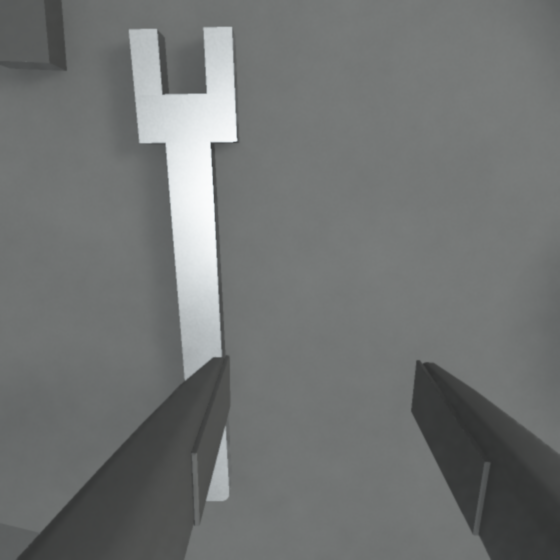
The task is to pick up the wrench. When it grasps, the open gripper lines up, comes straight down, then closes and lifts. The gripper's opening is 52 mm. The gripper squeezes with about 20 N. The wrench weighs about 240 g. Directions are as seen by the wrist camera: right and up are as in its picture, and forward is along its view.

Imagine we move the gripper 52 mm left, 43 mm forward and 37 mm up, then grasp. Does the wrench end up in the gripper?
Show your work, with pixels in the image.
Open fingertips: (108, 259) and (242, 262)
Their height above the table: 5 mm
Way in: clear.
The fingers overlap it by 4 mm from their tips.
Width at the pads: 15 mm
Once gripped, the pads press on it head-on.
Weight: about 240 g
Center of mass: (199, 274), 5 mm horizontally from the middle of where it's gripped
The pads can hold that.
Answer: Yes
